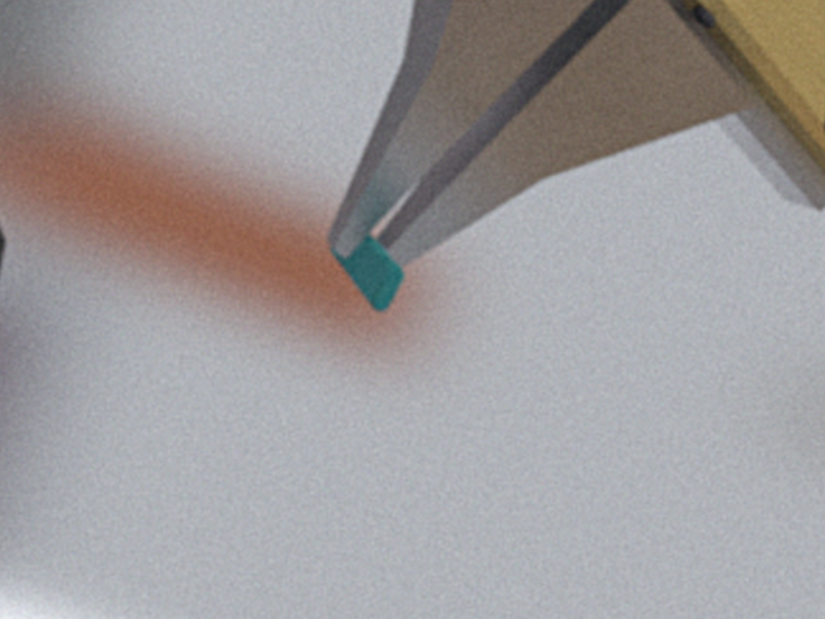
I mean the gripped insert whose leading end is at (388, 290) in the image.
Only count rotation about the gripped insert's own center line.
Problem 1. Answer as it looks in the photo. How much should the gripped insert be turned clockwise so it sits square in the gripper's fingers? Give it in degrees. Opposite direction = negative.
15
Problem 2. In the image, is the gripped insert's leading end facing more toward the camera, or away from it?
Toward
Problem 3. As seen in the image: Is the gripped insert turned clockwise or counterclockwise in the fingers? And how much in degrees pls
15° counterclockwise
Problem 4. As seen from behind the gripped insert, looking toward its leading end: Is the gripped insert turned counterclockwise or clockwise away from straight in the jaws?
Clockwise
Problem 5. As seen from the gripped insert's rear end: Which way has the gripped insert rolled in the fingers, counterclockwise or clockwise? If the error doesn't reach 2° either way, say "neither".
Clockwise
